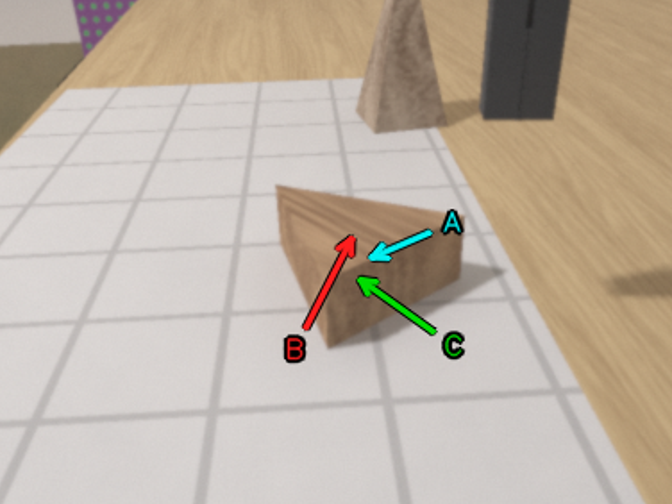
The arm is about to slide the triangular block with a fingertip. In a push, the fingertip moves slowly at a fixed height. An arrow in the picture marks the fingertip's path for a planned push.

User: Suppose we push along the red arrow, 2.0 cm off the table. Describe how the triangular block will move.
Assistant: It slides along with almost no turn.
